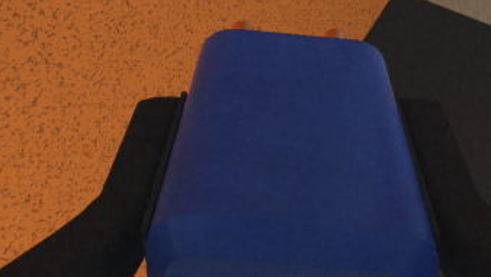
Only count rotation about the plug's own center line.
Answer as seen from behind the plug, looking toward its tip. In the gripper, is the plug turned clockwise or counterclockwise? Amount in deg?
6 degrees clockwise
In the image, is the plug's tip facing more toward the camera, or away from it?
Away
